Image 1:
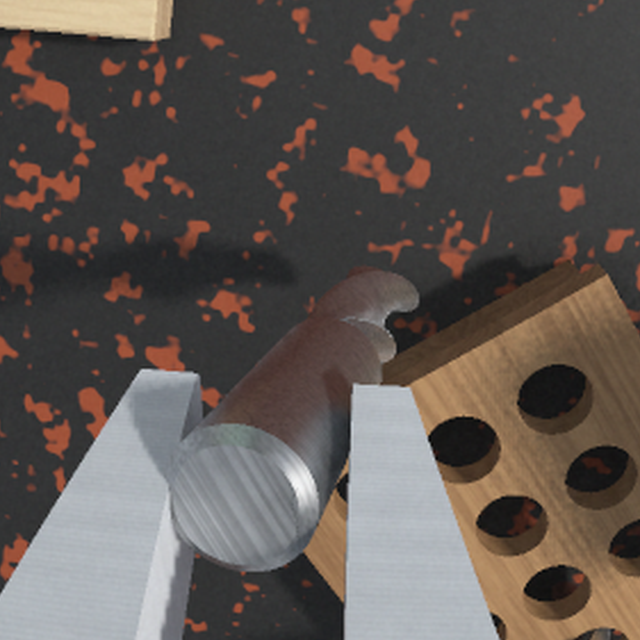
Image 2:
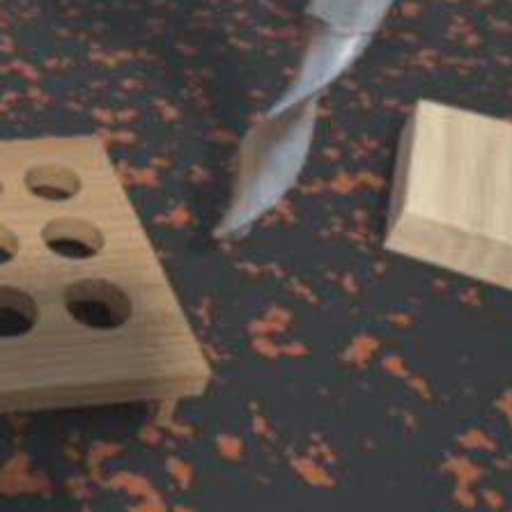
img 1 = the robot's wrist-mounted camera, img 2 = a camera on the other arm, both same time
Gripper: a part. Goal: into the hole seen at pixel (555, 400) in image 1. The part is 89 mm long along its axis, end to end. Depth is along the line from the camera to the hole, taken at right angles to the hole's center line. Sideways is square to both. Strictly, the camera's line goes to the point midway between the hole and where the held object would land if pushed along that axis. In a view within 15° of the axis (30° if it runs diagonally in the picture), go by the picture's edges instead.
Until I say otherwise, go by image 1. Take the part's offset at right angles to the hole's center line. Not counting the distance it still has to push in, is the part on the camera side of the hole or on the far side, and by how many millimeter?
On the camera side, 29.8 mm.
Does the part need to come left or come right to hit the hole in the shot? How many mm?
Right, 23.3 mm
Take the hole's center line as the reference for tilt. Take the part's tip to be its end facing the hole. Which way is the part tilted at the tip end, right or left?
Right
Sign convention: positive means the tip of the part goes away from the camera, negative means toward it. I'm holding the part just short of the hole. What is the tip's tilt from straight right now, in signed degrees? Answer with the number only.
8.6
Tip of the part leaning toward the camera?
No
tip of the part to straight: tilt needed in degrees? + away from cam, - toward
-8.6°
